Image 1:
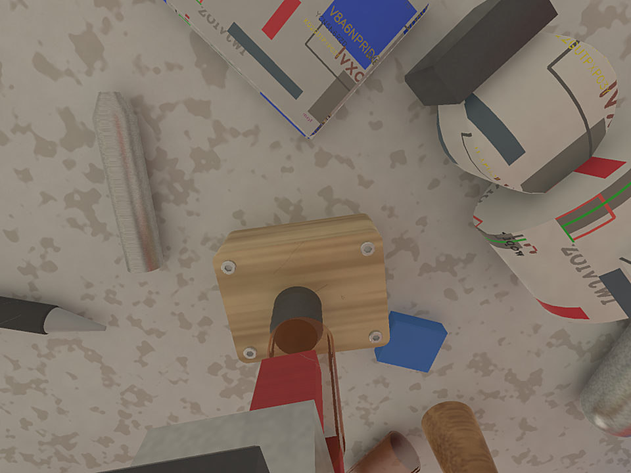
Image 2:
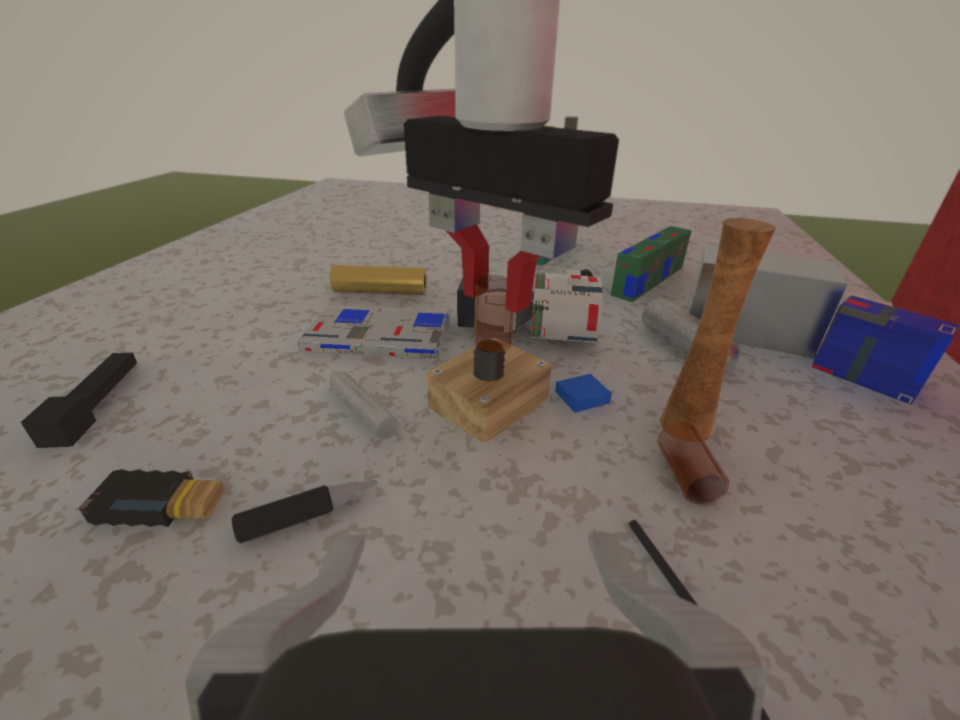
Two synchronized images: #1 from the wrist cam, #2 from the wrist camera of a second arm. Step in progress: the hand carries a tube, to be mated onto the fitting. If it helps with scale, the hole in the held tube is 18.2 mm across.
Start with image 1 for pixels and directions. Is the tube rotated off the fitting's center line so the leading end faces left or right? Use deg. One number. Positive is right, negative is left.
0

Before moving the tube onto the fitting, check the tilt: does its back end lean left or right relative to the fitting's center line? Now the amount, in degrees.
0°
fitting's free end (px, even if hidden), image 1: (296, 337)
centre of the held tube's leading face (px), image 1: (301, 344)
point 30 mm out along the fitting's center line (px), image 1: (291, 416)
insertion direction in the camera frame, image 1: [-0.02, -0.35, 0.94]
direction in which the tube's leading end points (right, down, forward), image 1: [-0.02, -0.35, 0.94]
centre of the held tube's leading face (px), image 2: (493, 342)
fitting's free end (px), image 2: (489, 345)
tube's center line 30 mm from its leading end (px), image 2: (495, 292)
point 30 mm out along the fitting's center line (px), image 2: (491, 295)
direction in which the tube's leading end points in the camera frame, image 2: [-0.02, 0.85, 0.53]
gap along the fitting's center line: 2 mm
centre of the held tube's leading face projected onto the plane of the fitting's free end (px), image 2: (493, 345)
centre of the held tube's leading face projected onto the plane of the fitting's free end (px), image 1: (301, 340)
